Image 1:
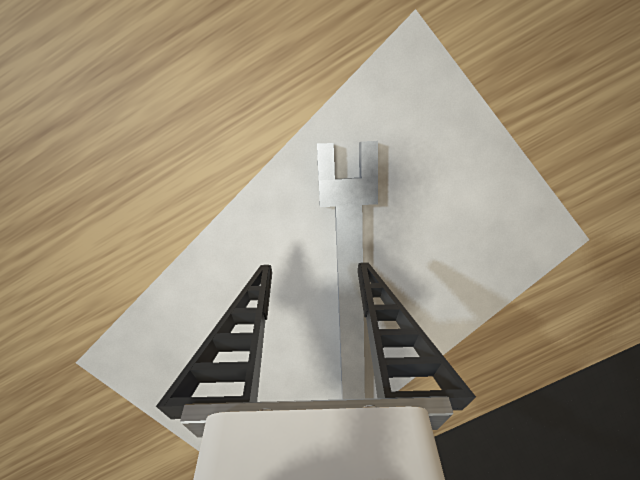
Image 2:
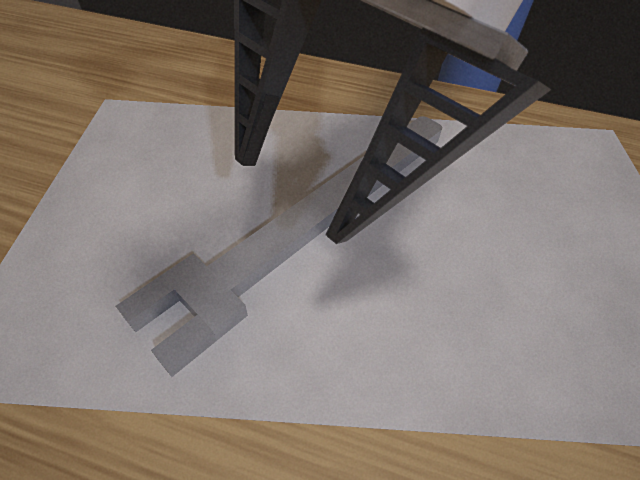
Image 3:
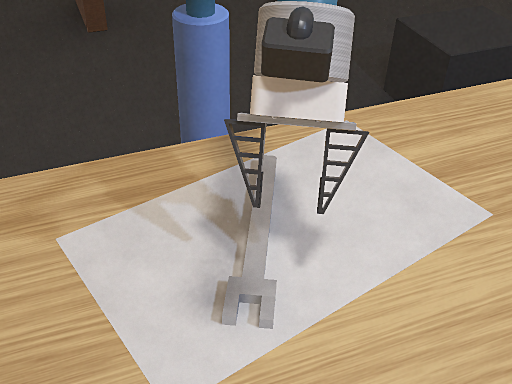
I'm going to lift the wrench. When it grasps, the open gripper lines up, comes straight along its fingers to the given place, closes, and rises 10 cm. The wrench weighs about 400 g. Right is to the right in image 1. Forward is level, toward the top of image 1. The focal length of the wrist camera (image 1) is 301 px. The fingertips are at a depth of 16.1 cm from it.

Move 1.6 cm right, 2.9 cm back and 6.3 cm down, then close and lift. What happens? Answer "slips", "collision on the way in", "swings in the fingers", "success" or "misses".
success

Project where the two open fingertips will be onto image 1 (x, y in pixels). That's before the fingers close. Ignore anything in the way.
[305, 276] and [366, 274]

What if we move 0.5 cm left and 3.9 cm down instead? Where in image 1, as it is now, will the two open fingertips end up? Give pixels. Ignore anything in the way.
[272, 248] and [341, 247]

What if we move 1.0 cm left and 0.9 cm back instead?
[254, 285] and [339, 283]
